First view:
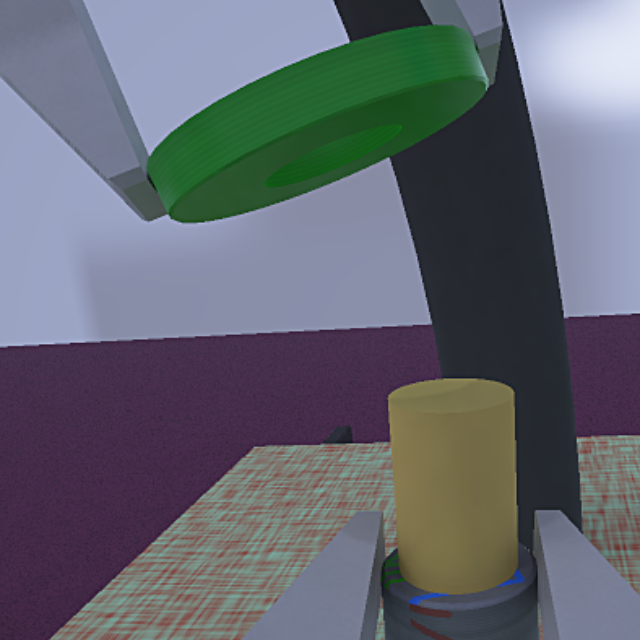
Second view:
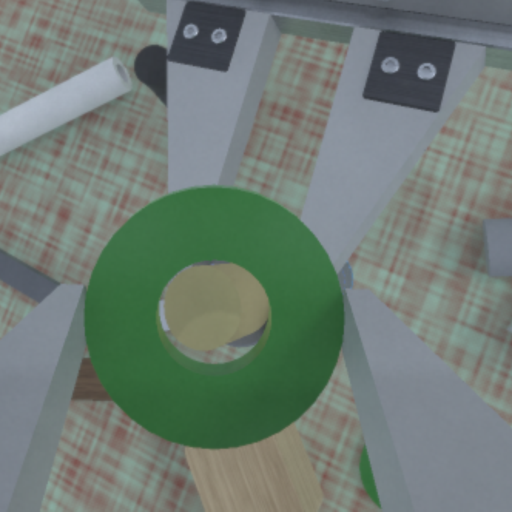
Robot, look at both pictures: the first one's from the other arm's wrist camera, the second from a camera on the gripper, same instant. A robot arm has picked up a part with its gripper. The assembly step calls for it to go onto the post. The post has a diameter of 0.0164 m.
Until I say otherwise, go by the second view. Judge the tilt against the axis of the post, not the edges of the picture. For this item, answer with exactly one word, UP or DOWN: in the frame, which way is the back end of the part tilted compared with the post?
DOWN

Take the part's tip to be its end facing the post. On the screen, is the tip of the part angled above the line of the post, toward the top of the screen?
Yes

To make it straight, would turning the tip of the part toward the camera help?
Yes

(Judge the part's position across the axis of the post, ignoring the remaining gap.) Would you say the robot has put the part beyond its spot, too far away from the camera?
No

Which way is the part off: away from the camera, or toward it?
toward
